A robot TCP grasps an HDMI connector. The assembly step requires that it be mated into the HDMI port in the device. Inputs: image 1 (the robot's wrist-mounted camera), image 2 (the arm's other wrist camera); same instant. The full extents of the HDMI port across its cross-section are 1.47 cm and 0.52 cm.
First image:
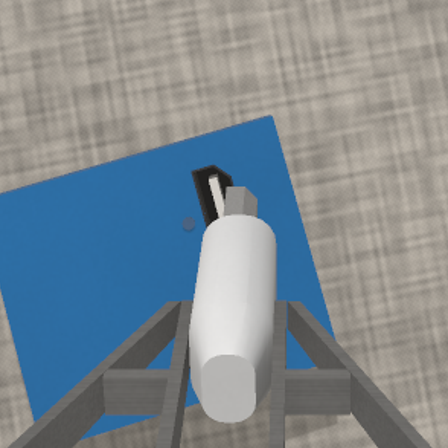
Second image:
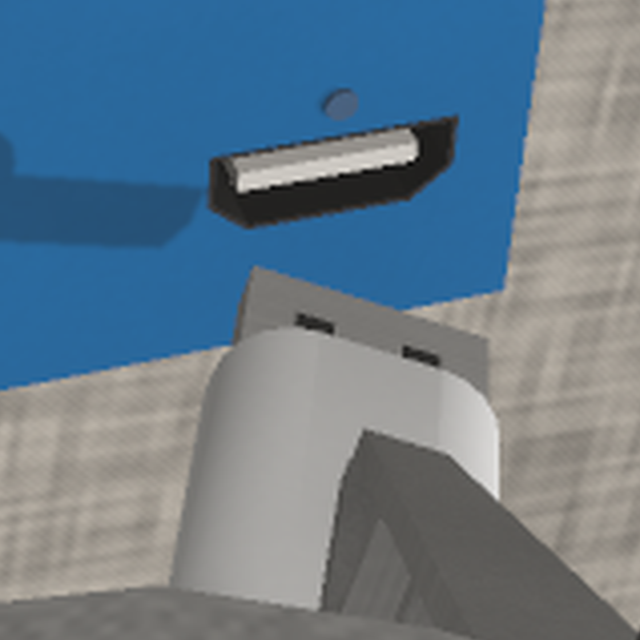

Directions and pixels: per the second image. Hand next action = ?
Swing the HDMI connector's rear end 17° to the right and 20° further from the camera, pivoting on its tip. Turn it 15° anticlockwise, as seen from its rear end. Move the HDMI connector 2.9 mm to the right and 1.8 mm nearer to the camera. Then guide it straight in.
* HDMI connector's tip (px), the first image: [242, 226]
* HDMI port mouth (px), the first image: [222, 213]
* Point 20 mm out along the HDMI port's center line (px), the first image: [220, 228]
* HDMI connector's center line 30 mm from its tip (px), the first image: [231, 360]
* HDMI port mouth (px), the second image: [332, 175]
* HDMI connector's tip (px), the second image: [359, 332]
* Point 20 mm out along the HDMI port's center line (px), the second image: [458, 408]
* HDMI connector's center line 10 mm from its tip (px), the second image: [349, 434]
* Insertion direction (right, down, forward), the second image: [-0.39, -0.49, 0.78]
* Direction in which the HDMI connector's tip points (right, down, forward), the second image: [0.00, -0.34, 0.94]
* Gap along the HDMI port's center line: 10.2 mm
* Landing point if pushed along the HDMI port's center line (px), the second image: [300, 218]
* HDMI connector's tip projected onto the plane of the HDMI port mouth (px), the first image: [242, 219]

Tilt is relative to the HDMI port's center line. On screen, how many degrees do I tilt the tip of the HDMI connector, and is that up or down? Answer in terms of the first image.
26°, down

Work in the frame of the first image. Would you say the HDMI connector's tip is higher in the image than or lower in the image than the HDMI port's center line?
Lower

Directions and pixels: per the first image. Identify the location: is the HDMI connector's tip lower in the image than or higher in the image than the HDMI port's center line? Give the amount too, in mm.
Lower, 1.0 mm
